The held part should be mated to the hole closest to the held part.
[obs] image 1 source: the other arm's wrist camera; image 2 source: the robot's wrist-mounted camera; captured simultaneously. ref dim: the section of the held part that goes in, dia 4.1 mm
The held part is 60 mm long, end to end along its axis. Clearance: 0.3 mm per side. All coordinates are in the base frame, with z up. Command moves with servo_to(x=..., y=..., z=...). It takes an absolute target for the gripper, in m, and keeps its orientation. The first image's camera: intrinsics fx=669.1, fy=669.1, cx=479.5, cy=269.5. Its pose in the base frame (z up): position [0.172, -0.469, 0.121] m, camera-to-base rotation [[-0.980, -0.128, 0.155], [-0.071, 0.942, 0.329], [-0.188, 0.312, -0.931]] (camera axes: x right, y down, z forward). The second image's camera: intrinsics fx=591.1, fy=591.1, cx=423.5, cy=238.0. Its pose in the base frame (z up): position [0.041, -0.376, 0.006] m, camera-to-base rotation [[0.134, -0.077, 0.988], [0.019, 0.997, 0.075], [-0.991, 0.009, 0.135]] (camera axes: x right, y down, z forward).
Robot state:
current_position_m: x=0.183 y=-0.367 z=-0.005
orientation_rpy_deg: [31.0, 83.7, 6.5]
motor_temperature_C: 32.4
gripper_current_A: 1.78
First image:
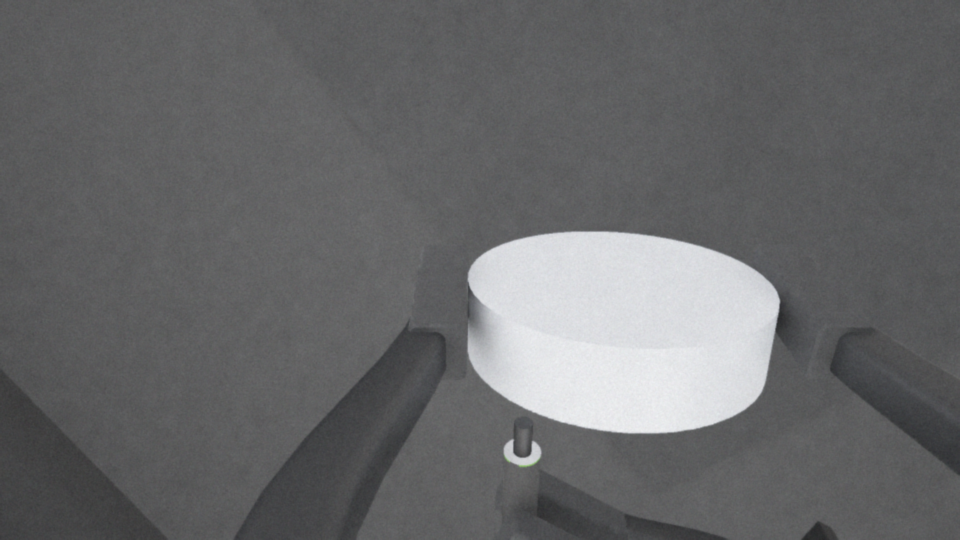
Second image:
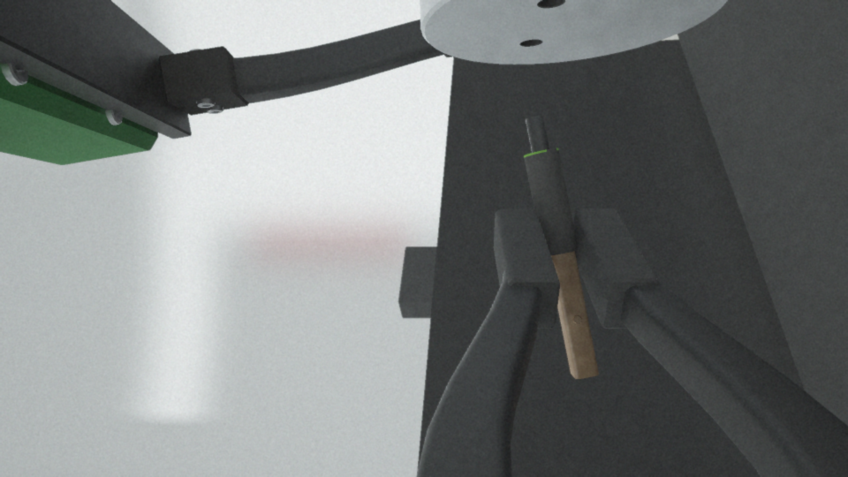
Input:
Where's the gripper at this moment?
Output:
x=0.183 y=-0.367 z=-0.005

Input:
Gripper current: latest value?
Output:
1.78 A
